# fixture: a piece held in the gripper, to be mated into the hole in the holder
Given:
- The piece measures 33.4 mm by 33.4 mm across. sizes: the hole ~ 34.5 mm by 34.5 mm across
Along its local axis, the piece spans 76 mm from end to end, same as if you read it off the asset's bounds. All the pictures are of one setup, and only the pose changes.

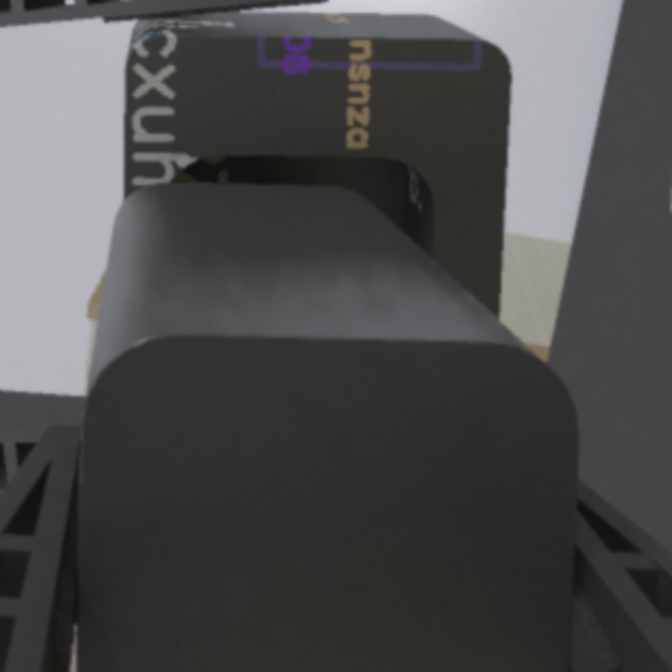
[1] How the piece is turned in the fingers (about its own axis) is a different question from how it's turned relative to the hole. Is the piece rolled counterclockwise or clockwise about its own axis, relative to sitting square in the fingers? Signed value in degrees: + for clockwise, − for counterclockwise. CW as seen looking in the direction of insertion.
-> 0

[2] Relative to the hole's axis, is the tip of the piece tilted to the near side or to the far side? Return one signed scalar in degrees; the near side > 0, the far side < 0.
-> -5

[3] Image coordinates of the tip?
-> [245, 319]

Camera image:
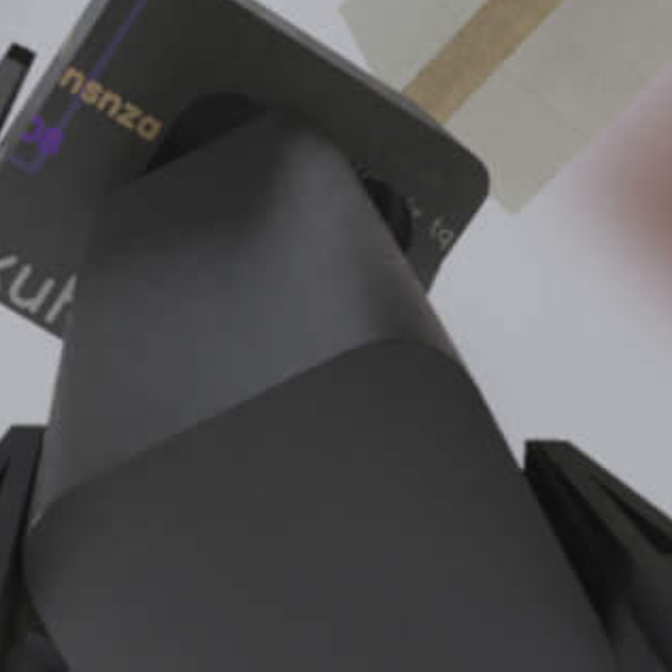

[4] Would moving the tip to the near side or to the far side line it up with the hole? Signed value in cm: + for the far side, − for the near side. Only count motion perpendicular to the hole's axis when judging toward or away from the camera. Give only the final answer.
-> +0.01

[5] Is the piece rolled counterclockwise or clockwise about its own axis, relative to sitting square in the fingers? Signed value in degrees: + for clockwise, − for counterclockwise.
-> -29

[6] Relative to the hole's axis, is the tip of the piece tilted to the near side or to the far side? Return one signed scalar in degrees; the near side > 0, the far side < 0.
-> -1

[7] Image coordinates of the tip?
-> [250, 271]

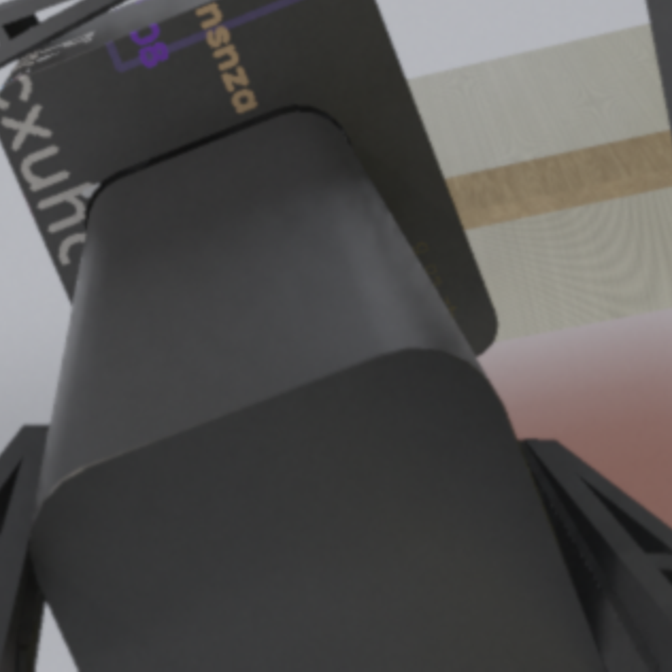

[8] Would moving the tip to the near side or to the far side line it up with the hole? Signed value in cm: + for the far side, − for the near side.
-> 0.00

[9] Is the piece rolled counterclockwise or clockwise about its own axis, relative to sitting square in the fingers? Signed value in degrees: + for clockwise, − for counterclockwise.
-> -24

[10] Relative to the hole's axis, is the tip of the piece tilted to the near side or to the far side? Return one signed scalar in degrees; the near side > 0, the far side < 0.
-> 0

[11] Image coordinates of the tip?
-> [250, 270]

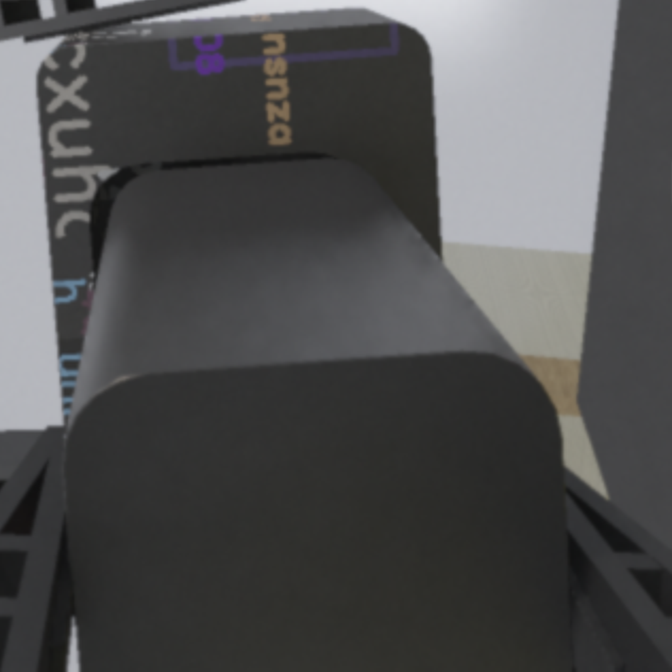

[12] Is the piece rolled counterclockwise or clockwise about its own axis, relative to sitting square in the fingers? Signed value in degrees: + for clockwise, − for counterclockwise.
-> -6

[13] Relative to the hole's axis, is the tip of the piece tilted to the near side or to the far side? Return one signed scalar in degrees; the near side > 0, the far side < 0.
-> 0

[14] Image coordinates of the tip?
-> [252, 298]

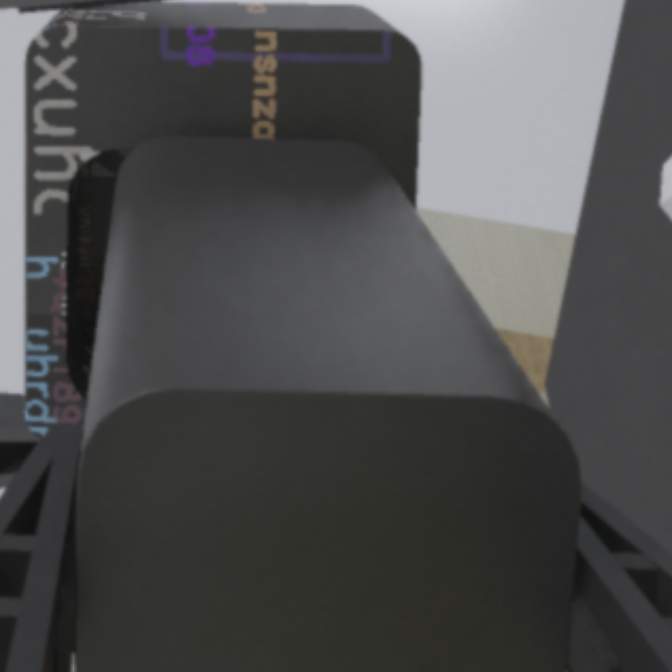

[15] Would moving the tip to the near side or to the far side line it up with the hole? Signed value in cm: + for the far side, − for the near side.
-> +0.22

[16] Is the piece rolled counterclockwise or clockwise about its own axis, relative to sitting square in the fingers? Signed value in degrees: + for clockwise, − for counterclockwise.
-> 0

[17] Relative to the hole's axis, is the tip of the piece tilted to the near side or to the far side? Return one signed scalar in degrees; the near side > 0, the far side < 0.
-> +2

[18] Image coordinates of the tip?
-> [250, 271]

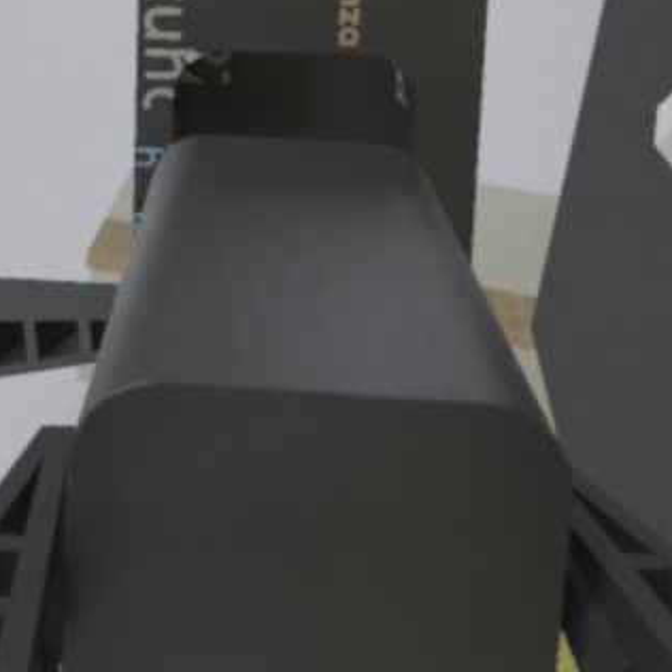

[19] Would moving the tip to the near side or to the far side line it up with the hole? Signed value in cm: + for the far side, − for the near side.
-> -0.41

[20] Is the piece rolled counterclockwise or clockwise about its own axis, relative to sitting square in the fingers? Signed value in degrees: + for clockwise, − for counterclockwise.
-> +1

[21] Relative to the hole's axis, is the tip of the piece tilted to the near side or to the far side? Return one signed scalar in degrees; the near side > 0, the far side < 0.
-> -1

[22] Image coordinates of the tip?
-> [285, 272]

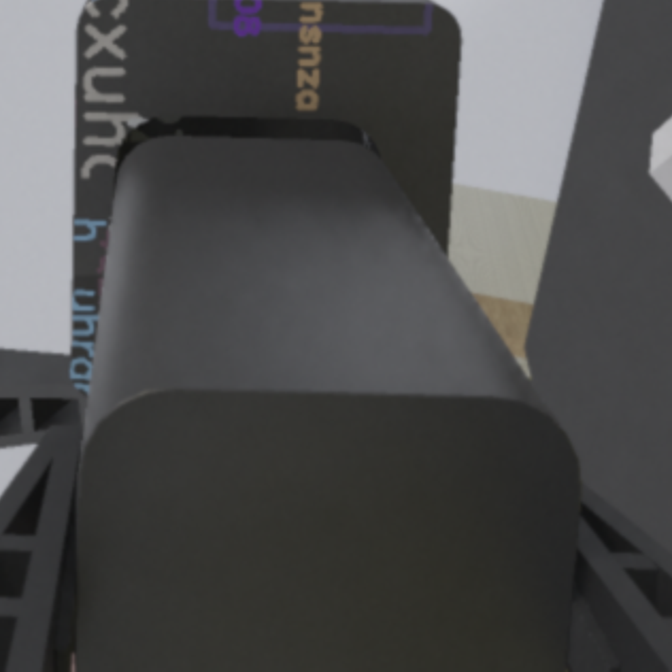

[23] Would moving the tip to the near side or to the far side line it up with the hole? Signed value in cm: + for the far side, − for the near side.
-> 0.00

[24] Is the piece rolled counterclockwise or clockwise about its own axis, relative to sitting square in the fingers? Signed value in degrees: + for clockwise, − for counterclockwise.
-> 0

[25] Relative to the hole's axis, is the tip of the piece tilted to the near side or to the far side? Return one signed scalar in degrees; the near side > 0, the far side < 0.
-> 0

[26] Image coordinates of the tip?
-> [250, 271]

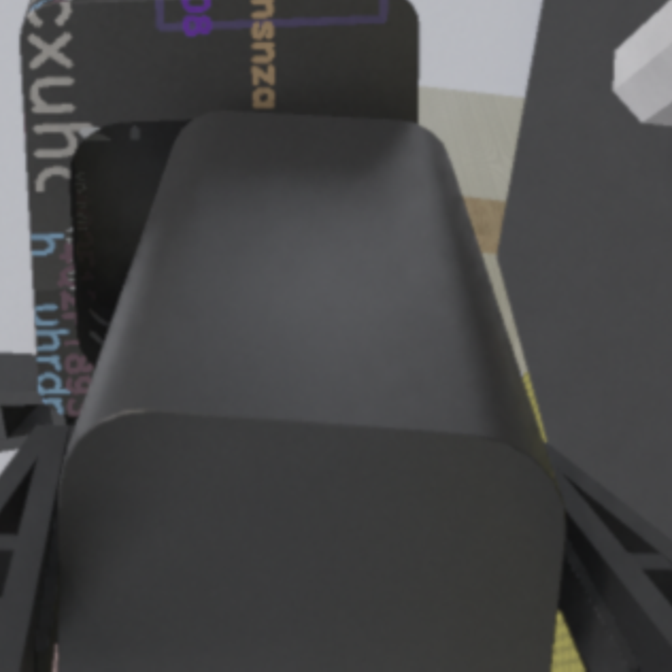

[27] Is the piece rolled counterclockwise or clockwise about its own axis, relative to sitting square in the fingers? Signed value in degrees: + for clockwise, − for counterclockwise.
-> 0

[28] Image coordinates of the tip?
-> [305, 247]
